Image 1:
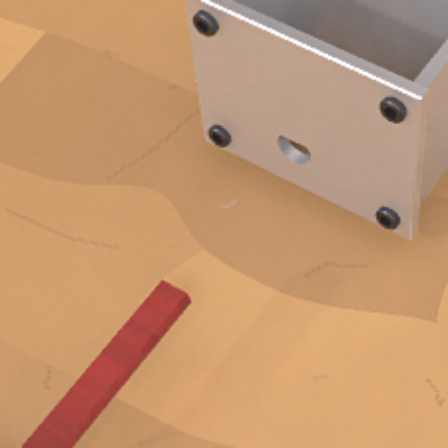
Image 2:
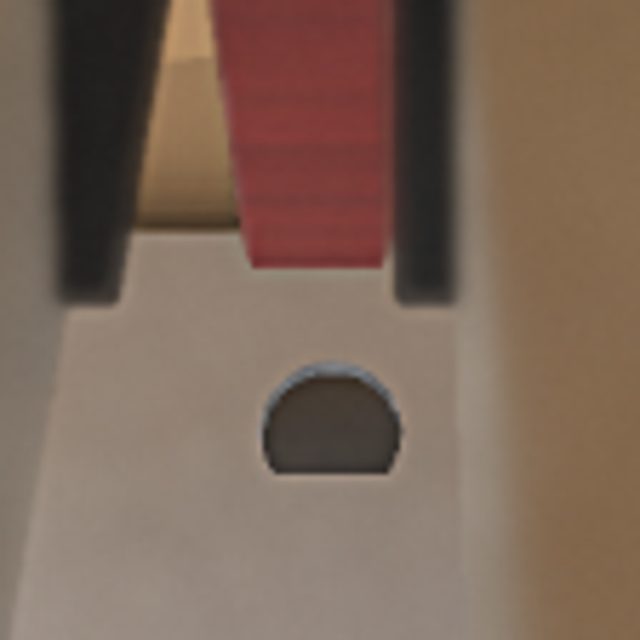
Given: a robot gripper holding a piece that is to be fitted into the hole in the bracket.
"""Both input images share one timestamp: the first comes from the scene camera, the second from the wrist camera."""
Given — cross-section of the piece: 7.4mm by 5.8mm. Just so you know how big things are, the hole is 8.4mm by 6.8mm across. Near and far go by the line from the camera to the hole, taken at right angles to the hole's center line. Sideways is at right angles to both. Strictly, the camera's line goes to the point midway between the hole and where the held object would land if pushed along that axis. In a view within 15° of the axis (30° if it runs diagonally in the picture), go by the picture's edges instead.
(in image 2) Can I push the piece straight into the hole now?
Yes. It's lined up and straight, so push it straight in.
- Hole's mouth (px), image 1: [294, 149]
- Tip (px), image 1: [175, 292]
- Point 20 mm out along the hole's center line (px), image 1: [241, 212]
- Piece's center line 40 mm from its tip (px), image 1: [48, 445]
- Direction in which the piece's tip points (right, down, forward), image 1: [0.52, -0.72, 0.46]
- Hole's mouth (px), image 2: [331, 431]
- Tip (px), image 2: [317, 226]
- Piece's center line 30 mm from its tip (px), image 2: [302, 20]
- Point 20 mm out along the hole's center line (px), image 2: [325, 349]
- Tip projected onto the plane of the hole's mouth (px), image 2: [331, 427]
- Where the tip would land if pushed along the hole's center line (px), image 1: [294, 149]
